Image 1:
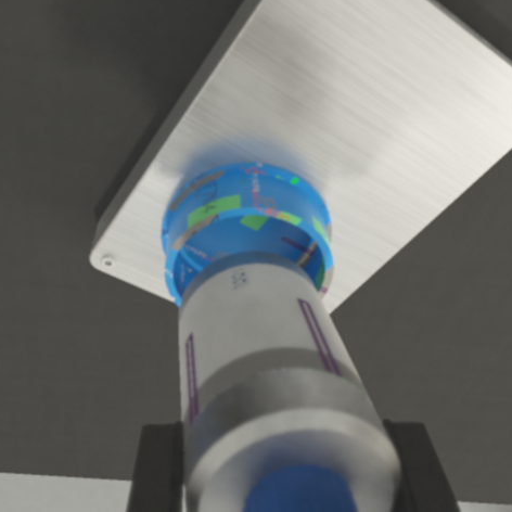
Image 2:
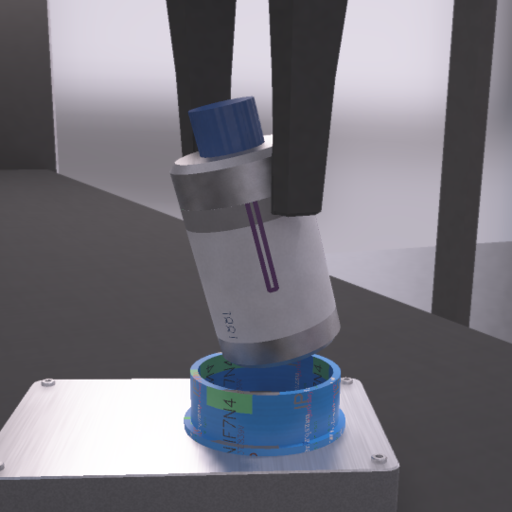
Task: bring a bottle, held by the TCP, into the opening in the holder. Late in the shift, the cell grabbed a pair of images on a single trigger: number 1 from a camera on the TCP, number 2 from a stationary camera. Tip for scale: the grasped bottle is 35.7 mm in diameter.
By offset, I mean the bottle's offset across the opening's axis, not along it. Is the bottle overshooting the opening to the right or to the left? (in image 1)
left
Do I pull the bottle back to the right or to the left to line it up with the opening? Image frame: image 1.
right
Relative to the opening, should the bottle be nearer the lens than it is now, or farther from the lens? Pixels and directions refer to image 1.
Nearer
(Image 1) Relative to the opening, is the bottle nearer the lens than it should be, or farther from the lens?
Farther
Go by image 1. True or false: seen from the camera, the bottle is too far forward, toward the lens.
False
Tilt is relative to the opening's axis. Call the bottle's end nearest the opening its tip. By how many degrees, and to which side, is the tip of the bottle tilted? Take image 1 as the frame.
6° to the left
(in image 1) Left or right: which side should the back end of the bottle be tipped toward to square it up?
Left
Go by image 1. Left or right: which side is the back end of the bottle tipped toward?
Right
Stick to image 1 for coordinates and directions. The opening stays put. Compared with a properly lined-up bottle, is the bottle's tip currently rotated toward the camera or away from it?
The tip is rotated 14° away from the camera.
